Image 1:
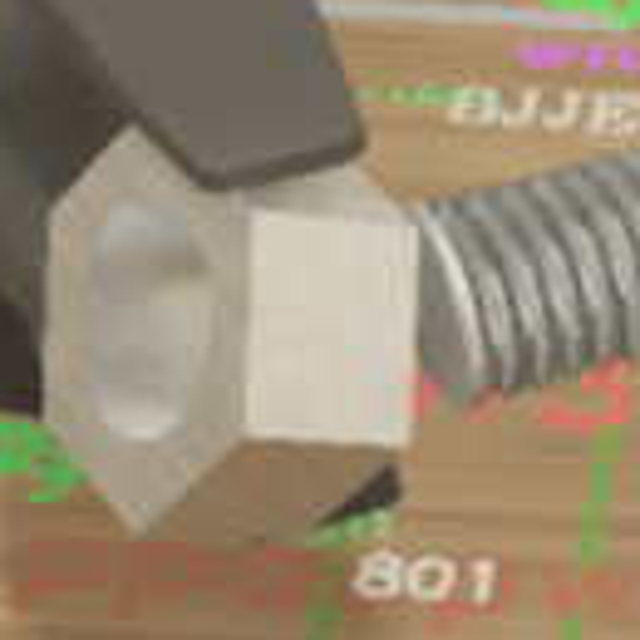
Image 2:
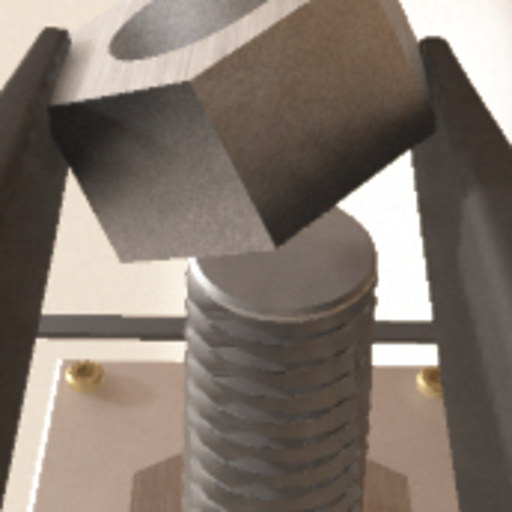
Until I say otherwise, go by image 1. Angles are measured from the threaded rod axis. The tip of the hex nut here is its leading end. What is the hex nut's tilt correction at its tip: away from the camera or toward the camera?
The tip needs 23° toward the camera.
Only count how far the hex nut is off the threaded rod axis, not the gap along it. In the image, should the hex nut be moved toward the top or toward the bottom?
Bottom
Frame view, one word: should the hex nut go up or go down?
down
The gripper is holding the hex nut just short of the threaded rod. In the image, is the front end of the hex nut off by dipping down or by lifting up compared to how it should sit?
down
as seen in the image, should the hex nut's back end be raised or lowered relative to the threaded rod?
it should be lowered.
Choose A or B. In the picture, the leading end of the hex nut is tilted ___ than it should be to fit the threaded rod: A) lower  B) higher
A
